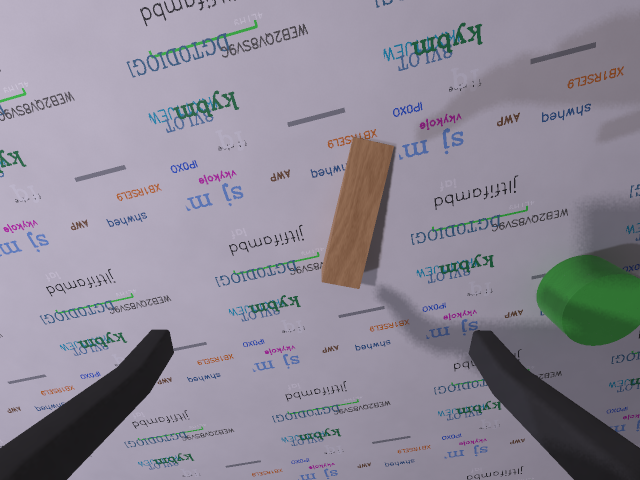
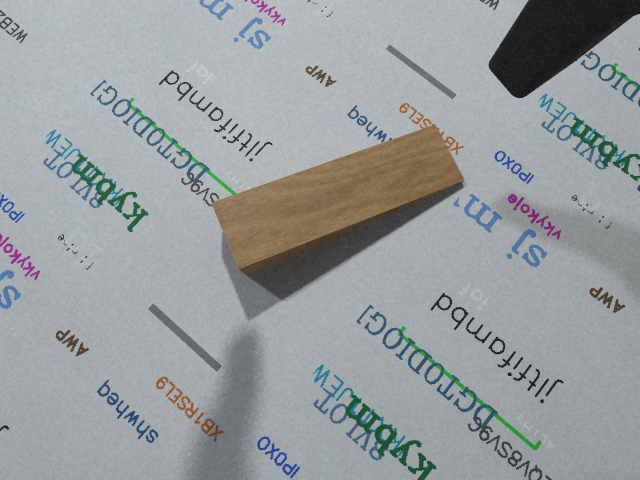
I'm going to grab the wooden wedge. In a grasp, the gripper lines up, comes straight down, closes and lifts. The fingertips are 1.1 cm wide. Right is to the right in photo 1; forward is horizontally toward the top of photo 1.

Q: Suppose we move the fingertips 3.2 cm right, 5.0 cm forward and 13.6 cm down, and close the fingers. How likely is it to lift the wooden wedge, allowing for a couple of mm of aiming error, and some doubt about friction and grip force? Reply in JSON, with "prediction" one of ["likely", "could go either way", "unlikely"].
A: {"prediction": "unlikely"}
